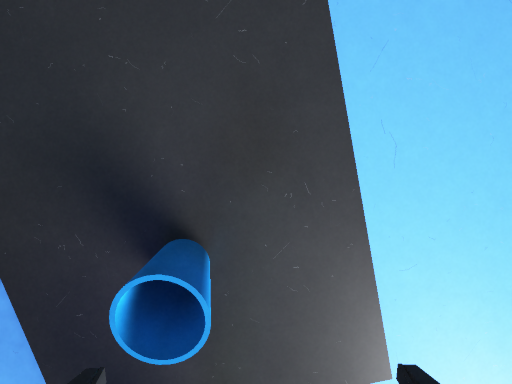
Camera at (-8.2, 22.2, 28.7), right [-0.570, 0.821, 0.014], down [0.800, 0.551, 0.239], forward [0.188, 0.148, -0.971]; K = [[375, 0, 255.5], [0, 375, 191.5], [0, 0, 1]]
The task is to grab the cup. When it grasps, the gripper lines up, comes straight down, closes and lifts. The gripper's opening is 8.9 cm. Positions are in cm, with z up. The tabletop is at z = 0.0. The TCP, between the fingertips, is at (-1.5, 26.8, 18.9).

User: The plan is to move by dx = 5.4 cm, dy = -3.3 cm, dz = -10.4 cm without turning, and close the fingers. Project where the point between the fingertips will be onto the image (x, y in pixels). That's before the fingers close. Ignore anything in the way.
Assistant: (153, 286)

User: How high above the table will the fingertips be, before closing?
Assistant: 8.5 cm

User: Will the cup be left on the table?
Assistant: Yes.

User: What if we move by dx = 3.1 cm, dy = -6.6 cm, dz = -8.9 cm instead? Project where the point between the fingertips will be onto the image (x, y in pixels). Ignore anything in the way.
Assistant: (114, 234)

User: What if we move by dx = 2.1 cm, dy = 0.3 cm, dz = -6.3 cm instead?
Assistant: (231, 313)
